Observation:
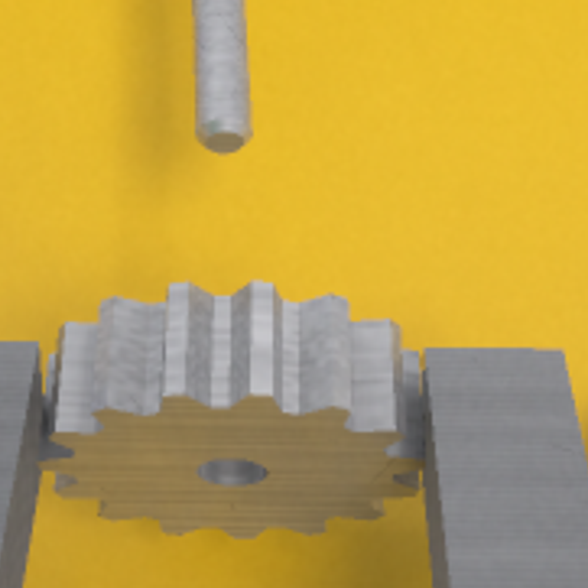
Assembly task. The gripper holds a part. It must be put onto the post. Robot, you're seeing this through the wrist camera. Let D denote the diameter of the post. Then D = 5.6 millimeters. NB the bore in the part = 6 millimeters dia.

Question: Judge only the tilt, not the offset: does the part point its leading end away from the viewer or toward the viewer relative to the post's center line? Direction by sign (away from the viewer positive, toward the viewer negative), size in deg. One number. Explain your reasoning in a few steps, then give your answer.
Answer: Leading end at (234, 364)
10 mm back along its center line: (231, 484)
If it were straight, that would be at (239, 481)
The difference has a component of 3.4 px away from the viewer
At about 5.22 px/mm, that's 3.4 / 5.22 = 0.7 mm
Its tail end leans asin(0.7 / 10) = 4° that way, so its leading end points toward the viewer
=> -4

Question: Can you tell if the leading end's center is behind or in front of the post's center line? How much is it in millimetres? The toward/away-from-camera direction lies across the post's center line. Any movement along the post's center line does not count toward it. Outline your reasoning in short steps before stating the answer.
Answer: Leading end at (234, 364), post at (224, 142)
Gap along the axis ≈ 20.3 mm
Pushed straight on, it lands at (225, 163)
Its miss has a component of 20.7 px away from the viewer
Scale that way ≈ 5.85 px/mm
Offset = 20.7 / 5.85 = 3.5 mm
=> 3.5 mm behind
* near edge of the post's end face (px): (224, 131)
